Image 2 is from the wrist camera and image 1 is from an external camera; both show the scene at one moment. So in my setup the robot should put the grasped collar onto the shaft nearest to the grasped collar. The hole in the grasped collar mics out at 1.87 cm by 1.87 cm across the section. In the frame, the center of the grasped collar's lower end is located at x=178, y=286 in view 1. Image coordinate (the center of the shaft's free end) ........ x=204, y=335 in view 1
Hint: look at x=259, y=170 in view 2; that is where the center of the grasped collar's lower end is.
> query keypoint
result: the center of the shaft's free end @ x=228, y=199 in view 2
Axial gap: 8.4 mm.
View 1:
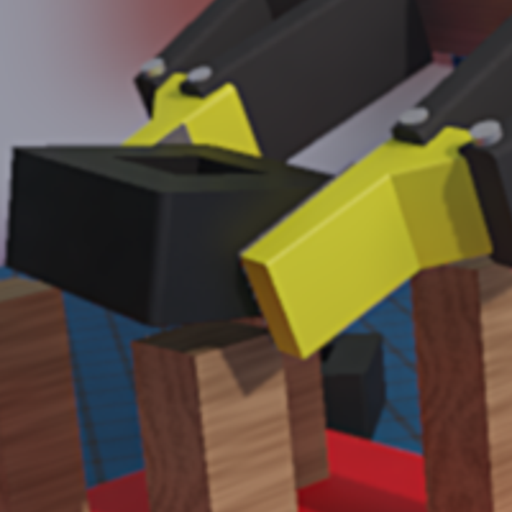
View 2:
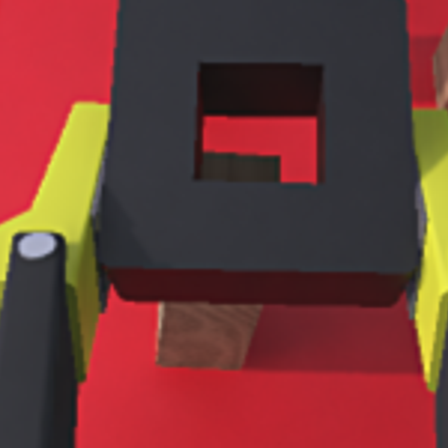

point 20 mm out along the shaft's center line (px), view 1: x=192, y=219
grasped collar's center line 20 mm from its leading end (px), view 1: x=188, y=169
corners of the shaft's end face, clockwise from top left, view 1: x=130, y=340, x=212, y=316, x=279, y=330, x=195, y=356
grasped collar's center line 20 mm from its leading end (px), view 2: x=260, y=123
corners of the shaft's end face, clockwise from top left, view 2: x=177, y=148, x=280, y=156, x=281, y=251, x=171, y=245
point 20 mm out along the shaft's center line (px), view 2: x=241, y=139
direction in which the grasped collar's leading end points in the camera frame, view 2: [0.01, 0.42, 0.91]
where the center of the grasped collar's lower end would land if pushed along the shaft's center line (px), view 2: x=253, y=194
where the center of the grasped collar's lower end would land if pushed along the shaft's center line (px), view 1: x=183, y=333

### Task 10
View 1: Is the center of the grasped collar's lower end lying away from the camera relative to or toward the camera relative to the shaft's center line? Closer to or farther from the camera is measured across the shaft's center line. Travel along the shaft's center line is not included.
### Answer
away

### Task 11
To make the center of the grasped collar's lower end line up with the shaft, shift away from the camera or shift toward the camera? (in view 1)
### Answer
toward

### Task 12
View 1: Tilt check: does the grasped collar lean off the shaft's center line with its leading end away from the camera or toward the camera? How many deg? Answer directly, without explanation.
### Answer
0°

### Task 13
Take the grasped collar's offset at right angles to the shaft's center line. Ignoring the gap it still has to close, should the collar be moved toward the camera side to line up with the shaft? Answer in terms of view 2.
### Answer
Yes

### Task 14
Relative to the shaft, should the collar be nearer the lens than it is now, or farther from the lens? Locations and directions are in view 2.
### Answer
Nearer
